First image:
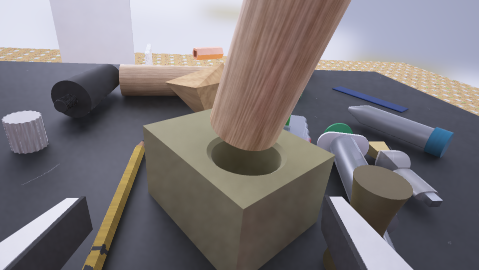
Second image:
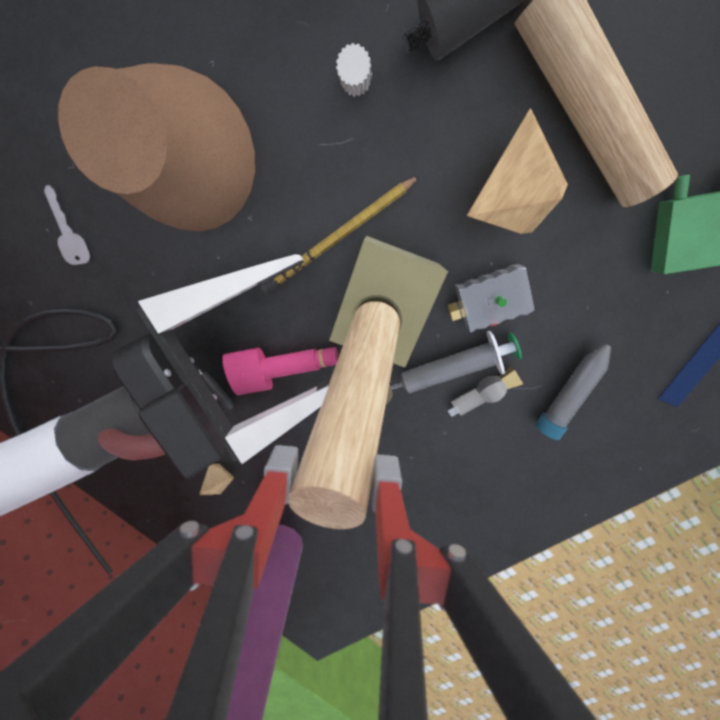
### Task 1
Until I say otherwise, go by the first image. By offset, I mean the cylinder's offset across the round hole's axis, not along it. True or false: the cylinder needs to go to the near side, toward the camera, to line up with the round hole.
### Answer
True
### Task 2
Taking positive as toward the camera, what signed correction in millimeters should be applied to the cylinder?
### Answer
+1.3 mm
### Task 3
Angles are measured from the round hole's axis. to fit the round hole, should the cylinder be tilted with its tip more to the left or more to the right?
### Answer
right
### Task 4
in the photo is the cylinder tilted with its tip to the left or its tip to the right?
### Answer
left
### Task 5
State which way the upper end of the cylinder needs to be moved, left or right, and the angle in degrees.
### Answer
Left, 12.6 degrees
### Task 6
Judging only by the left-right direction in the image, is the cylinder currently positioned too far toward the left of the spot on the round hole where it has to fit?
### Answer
Yes
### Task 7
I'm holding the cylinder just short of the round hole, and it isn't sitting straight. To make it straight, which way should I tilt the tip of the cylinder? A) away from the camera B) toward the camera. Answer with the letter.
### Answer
B
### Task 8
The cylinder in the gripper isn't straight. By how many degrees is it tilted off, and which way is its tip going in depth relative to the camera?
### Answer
14.1°, tip away from the camera
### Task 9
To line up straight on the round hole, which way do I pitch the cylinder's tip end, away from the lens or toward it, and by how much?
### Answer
Toward the lens, 14.1°
